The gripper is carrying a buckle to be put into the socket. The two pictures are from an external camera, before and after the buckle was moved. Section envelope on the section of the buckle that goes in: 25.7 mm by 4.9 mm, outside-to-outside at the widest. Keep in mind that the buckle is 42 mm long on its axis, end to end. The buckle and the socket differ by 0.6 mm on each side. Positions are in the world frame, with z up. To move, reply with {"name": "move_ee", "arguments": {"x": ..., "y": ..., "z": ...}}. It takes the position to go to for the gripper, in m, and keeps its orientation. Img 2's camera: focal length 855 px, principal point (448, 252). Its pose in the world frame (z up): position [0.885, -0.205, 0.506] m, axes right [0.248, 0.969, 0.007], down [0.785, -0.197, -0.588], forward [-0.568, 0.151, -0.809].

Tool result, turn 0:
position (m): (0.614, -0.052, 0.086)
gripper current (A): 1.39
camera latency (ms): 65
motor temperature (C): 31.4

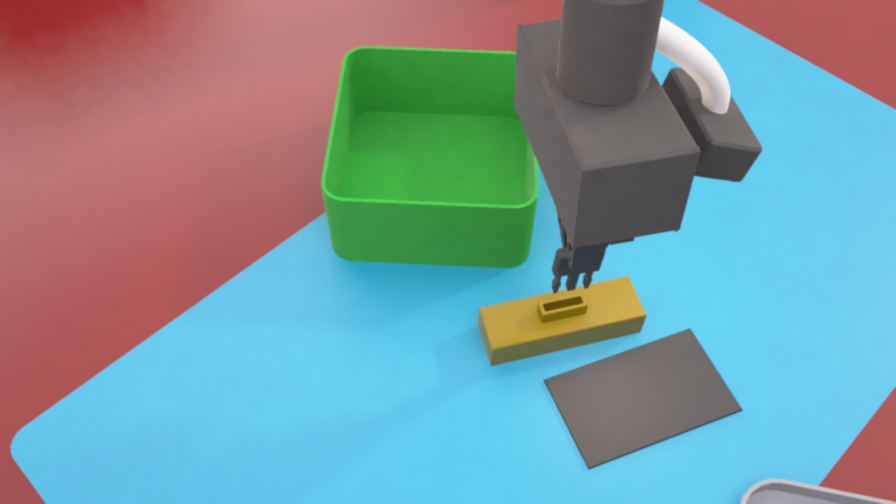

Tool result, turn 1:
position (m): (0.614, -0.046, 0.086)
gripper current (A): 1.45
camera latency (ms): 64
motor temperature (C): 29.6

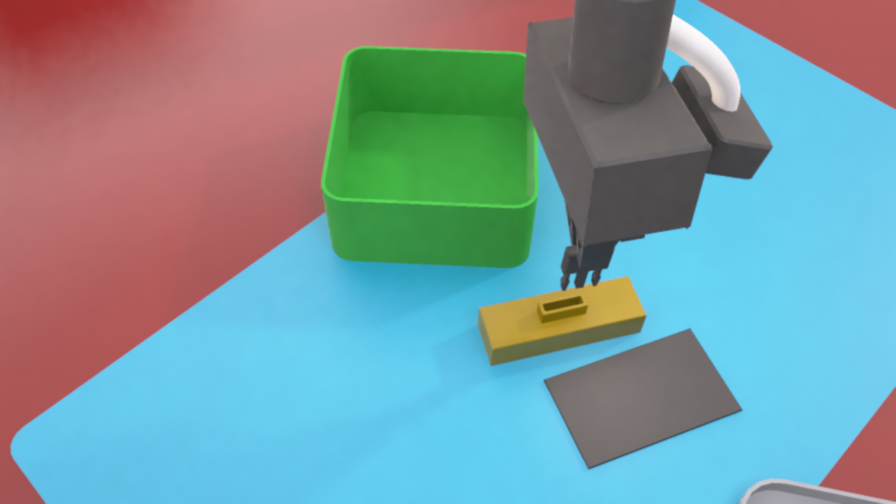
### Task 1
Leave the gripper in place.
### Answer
{"name": "move_ee", "arguments": {"x": 0.614, "y": -0.046, "z": 0.086}}
